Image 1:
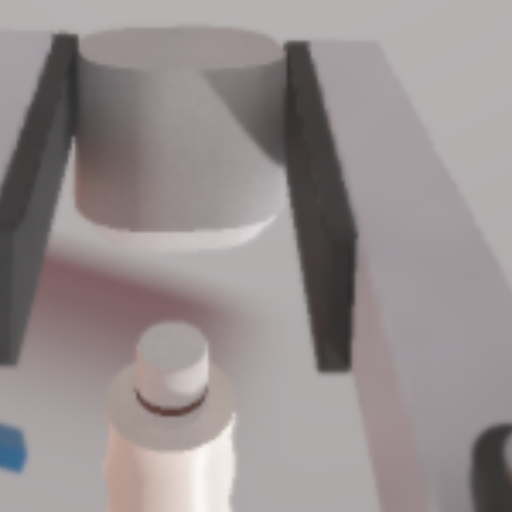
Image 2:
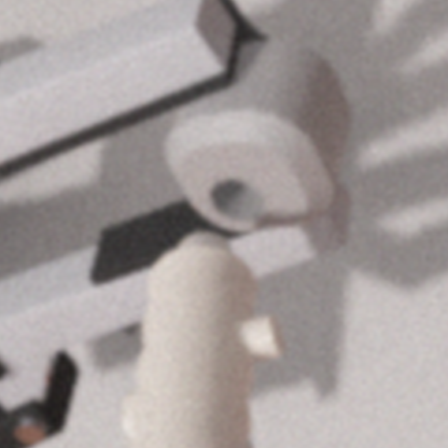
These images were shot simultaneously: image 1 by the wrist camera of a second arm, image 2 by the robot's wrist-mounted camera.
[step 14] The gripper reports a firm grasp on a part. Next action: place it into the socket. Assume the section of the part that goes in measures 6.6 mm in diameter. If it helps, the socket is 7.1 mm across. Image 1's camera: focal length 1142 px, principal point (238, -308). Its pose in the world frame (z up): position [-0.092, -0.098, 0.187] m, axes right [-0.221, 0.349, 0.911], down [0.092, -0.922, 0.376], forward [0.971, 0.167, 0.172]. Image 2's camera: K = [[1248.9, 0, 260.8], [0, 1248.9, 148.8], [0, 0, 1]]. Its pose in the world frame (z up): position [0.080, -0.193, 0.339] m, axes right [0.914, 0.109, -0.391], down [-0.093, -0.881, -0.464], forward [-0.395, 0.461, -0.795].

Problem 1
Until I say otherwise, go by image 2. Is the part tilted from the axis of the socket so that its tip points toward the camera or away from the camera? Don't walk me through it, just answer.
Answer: away
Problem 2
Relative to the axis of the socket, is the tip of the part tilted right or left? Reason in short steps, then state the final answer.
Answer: Tip at (206, 253)
20 mm back along its center line: (194, 383)
If it were straight, that would be at (154, 393)
The difference has a component of 34.2 px right
At about 9.71 px/mm, that's 34.2 / 9.71 = 3.5 mm
Its back end leans asin(3.5 / 20) = 10° that way, so its tip points left
Final answer: left
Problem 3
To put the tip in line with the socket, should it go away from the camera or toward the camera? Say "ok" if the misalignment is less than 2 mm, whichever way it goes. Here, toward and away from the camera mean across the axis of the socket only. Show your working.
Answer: Image 2: tip at (206, 253), socket at (237, 200)
Image 1: tip at (172, 345), socket at (157, 228)
Let g be the gap along the axis, d the offset away from image 2's camera, and s the offset to the right in image 2
s ≈ -1.4 mm
In image 2 it looks 6.9 mm out along the axis: 0.74 g + 0.67 d = 6.9
In image 1 it looks 1.6 mm across the axis (right is positive): -0.72 d - 0.69 s = 1.6
Solving: g = 10.1 mm, d = -0.9 mm
Final answer: ok
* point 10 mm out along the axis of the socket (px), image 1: (154, 342)
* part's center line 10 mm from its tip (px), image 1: (170, 443)
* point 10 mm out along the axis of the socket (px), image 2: (216, 261)
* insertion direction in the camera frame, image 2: [0.24, -0.67, 0.70]
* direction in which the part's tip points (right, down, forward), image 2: [0.02, -0.60, 0.80]
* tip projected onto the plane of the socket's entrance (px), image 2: (228, 192)
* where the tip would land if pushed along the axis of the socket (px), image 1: (175, 229)
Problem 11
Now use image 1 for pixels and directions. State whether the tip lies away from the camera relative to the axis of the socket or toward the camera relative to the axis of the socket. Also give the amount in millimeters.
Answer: toward, 0.4 mm
